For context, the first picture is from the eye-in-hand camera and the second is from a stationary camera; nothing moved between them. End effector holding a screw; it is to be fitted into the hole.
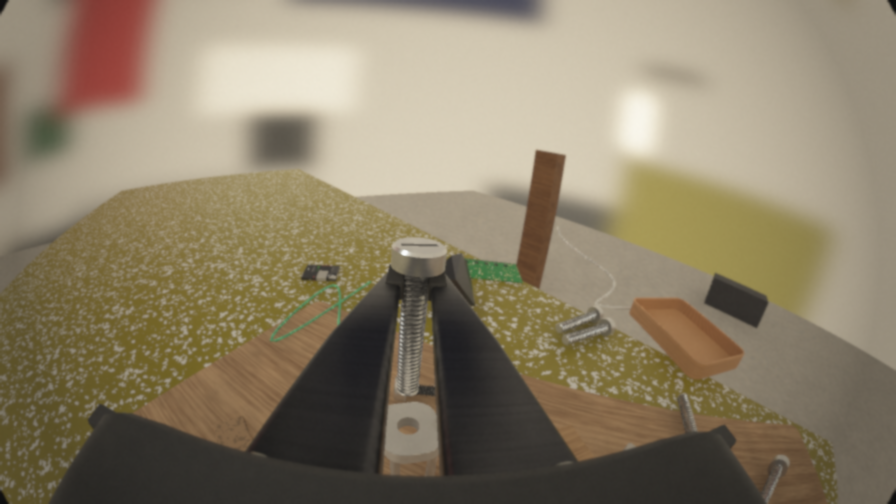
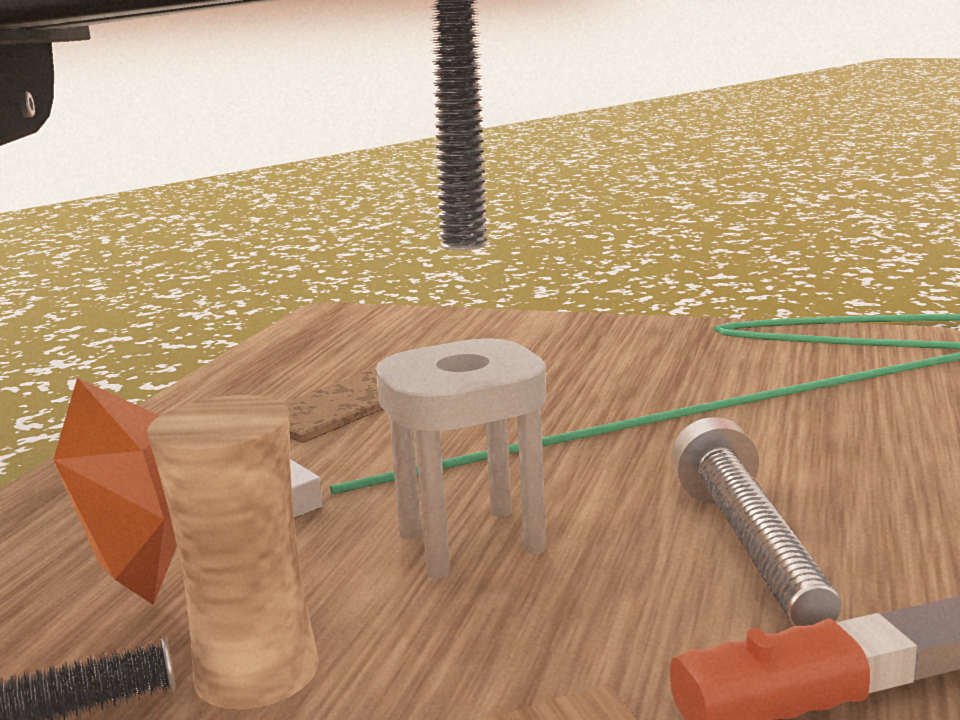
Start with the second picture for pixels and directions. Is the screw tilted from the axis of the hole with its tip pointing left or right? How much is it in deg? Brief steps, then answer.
Tip at (463, 245)
30 mm back along its center line: (458, 94)
If it were straight, that would be at (454, 94)
The difference has a component of 4.0 px right
At about 5.14 px/mm, that's 4.0 / 5.14 = 0.8 mm
Its upper end leans asin(0.8 / 30) = 2° that way, so its tip points left
Final answer: 2 degrees left
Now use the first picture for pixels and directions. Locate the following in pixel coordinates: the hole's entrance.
(408, 425)
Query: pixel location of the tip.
(407, 389)
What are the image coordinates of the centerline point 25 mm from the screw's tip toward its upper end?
(410, 345)
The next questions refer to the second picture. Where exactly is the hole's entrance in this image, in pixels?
(462, 362)
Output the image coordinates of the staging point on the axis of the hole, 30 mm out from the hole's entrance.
(453, 222)
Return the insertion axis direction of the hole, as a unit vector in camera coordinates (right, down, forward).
[0.06, 0.94, 0.33]
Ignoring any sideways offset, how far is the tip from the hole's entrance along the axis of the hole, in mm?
24.9 mm
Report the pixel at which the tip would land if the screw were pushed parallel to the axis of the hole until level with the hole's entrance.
(470, 360)
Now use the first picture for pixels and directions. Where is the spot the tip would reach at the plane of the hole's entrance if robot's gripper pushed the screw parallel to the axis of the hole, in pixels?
(406, 422)
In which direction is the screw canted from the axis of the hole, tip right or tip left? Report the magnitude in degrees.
1 degree left
